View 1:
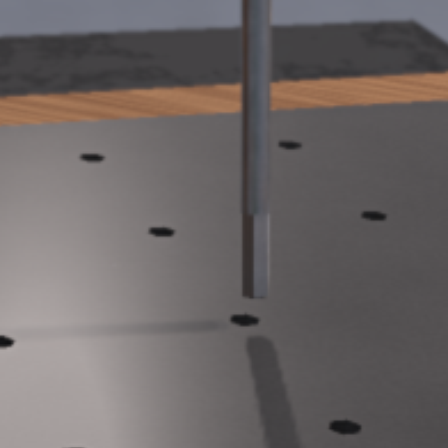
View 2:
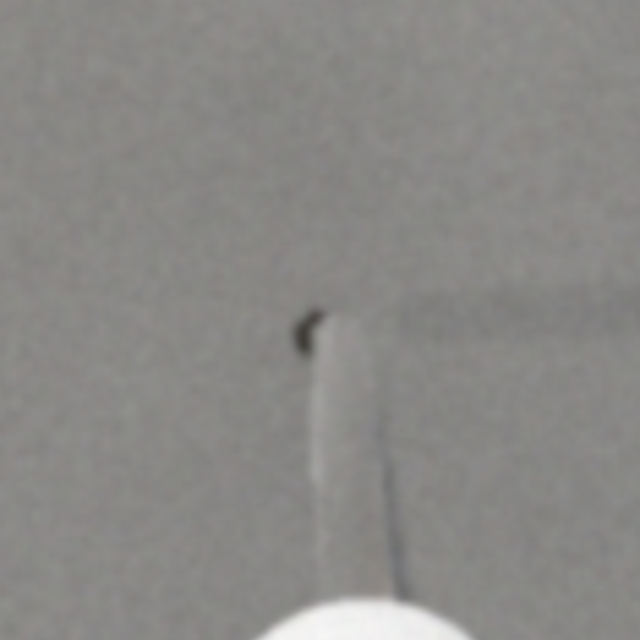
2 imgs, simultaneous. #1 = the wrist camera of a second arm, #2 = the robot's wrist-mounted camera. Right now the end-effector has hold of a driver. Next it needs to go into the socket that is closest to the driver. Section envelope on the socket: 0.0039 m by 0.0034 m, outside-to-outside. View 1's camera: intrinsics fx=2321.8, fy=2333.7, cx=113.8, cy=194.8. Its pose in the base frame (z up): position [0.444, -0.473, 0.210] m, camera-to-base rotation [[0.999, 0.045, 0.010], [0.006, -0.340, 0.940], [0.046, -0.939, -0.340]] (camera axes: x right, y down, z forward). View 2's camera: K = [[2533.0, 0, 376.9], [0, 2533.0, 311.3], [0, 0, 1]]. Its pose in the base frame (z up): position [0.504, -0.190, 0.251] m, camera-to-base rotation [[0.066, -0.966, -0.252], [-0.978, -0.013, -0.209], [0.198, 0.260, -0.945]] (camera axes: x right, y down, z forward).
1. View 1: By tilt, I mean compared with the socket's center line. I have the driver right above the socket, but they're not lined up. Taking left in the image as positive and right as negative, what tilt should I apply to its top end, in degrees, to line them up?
-3.8°
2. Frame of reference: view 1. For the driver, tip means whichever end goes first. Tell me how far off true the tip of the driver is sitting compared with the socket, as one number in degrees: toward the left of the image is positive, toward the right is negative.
-3.8°
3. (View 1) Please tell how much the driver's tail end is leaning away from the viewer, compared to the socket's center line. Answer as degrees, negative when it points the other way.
9.1
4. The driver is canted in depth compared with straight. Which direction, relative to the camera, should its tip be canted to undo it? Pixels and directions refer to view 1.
Away from the camera
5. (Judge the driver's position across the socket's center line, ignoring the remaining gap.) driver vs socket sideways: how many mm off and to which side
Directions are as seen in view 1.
1.1 mm, right
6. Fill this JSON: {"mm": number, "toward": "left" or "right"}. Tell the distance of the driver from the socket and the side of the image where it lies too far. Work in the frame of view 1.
{"mm": 1.1, "toward": "right"}
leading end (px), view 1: [255, 296]
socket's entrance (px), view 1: [244, 320]
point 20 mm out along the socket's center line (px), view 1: [255, 160]
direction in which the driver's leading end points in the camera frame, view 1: [0.01, 0.98, 0.18]
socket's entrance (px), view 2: [321, 338]
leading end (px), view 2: [340, 336]
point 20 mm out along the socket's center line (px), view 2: [387, 438]
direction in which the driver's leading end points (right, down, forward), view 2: [-0.03, -0.31, 0.95]
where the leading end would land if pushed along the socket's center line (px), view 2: [330, 322]
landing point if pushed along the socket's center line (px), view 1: [253, 322]
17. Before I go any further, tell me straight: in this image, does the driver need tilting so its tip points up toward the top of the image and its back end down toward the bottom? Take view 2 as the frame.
No
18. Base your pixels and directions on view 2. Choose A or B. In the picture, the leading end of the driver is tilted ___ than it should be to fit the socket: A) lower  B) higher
B
